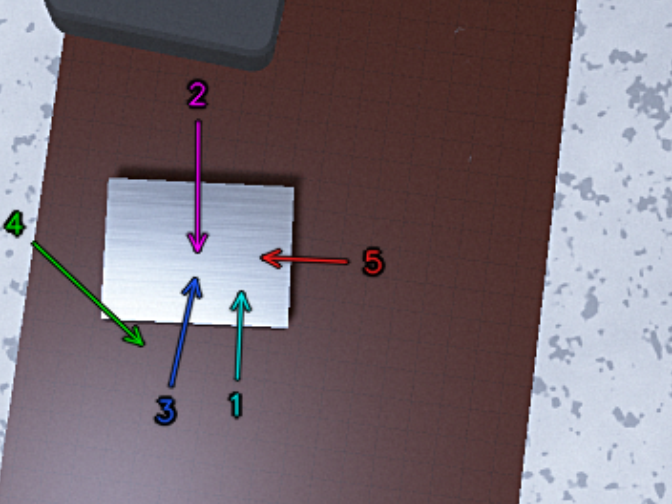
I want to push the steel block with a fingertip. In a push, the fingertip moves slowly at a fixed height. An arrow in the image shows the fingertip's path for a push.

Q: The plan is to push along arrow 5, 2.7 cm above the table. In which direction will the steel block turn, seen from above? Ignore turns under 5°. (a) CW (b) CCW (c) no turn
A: c

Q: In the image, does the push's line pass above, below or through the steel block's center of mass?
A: Through it

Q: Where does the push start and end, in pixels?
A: From [346, 261] to [263, 257]
